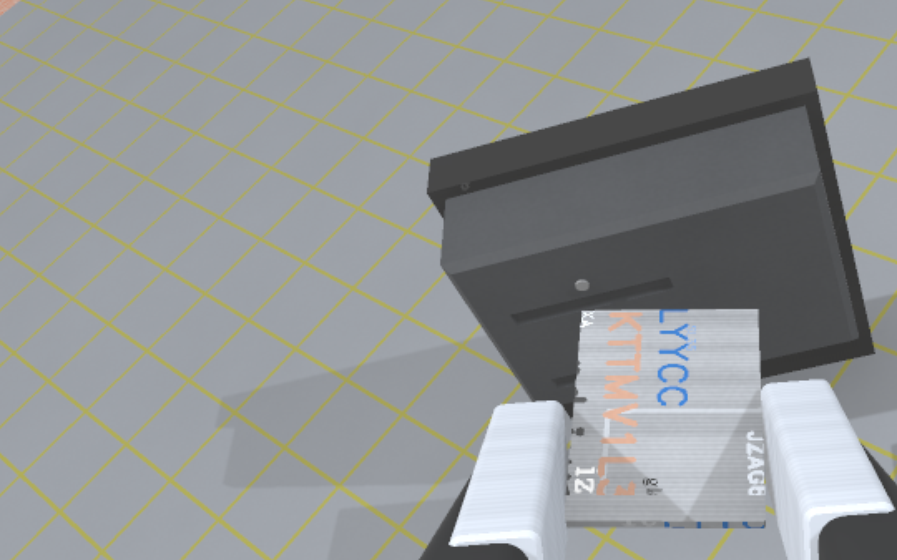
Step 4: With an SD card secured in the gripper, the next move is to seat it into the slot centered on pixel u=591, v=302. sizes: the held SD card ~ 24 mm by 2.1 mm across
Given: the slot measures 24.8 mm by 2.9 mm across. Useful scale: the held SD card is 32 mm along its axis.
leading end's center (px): (669, 313)
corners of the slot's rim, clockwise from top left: (509, 314), (669, 277), (674, 289), (516, 326)
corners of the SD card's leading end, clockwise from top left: (582, 309), (757, 307), (757, 317), (583, 318)
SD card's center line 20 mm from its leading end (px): (666, 438)
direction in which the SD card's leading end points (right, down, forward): [0.03, -0.79, 0.61]
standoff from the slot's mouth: 10 mm
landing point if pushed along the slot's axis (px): (665, 262)
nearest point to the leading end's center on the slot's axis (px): (593, 353)
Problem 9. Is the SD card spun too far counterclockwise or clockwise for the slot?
Clockwise
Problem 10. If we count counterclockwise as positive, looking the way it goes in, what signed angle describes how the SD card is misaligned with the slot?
-13°
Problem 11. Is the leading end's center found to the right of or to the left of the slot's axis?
right
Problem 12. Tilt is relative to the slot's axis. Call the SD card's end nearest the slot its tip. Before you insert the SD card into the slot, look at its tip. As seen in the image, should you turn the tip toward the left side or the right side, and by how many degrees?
The left side, 5 degrees
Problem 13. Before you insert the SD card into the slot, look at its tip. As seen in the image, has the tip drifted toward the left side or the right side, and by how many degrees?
The right side, 5 degrees
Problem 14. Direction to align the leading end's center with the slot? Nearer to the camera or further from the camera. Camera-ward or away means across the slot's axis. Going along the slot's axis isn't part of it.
further
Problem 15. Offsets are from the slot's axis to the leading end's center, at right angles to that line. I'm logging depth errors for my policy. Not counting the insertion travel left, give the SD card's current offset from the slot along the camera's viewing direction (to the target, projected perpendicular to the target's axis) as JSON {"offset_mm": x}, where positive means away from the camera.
{"offset_mm": -8}
